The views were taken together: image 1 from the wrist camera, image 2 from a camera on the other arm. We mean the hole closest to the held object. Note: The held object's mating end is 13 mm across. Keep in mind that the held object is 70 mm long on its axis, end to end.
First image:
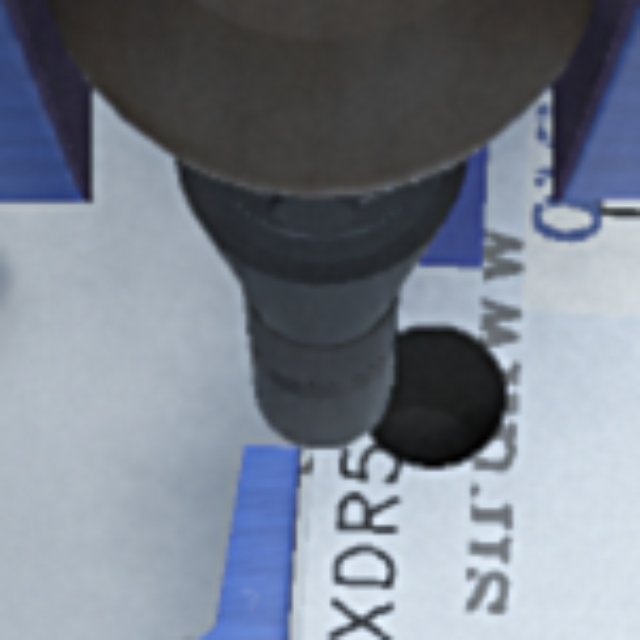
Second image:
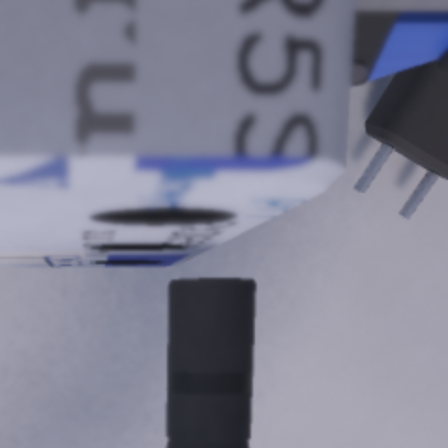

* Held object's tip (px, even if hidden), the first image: (322, 386)
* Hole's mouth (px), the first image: (432, 396)
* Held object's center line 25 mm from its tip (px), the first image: (321, 264)
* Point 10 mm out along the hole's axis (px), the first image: (440, 353)
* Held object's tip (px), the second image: (212, 279)
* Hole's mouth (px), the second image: (139, 247)
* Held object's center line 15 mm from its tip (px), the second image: (209, 380)
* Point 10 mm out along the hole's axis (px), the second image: (138, 314)
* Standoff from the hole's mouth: 4.9 mm
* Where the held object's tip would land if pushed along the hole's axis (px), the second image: (212, 246)
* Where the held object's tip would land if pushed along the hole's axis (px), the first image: (322, 406)
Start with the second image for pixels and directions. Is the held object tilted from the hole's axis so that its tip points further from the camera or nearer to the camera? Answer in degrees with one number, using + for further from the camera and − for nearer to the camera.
0.7
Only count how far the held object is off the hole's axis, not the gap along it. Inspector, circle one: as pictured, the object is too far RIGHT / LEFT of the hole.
Right
